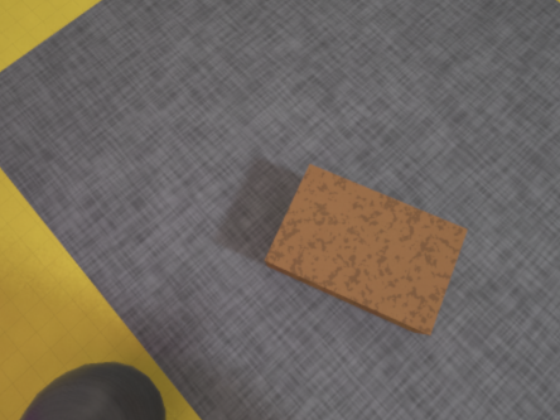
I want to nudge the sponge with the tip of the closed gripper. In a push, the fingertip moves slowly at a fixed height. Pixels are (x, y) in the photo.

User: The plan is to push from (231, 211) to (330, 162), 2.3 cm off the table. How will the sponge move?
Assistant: It slides, and turns clockwise by about 15° (seen from above).
